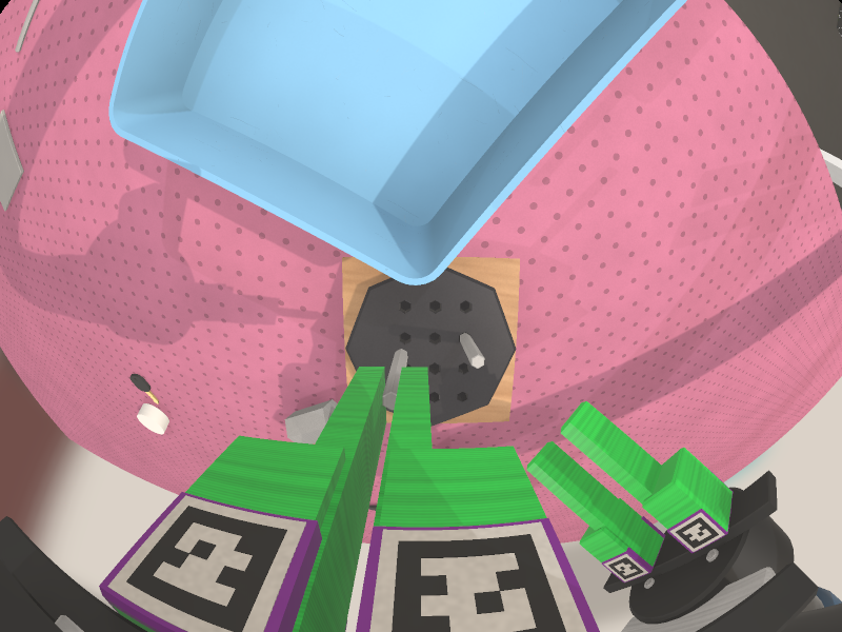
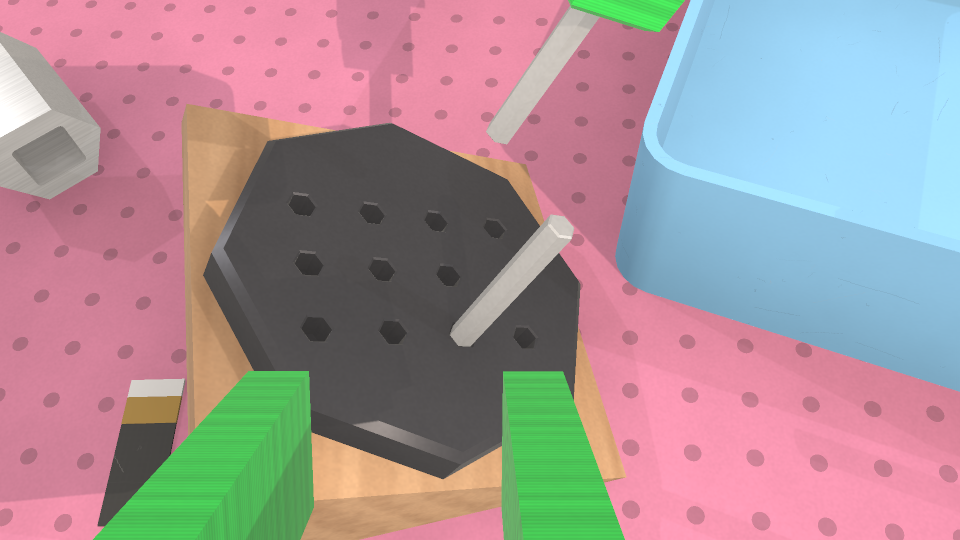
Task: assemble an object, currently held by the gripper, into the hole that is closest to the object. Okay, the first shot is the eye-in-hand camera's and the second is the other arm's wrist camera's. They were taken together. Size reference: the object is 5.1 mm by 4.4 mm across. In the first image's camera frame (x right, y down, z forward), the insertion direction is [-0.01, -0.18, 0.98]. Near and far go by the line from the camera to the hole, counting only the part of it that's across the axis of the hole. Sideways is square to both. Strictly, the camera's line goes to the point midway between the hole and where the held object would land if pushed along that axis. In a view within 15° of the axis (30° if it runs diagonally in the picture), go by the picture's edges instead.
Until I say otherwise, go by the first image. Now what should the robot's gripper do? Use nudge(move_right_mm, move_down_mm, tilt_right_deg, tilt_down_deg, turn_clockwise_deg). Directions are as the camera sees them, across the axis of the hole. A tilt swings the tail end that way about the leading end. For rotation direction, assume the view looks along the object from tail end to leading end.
nudge(0.0, 0.0, 0, 0, 0)
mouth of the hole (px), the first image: (405, 338)
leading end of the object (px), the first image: (401, 354)
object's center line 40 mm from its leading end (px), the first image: (391, 399)
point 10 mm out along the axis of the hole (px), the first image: (403, 343)
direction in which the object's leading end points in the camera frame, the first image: [-0.01, -0.18, 0.98]
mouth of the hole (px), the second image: (436, 221)
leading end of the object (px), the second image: (497, 135)
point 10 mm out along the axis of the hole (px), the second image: (458, 190)
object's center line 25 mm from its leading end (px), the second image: (572, 28)
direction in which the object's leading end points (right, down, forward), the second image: [-0.46, 0.54, 0.70]
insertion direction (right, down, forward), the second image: [-0.46, 0.54, 0.70]
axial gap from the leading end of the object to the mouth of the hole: 26 mm
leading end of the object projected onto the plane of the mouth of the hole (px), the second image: (436, 221)
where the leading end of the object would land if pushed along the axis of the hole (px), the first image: (405, 338)
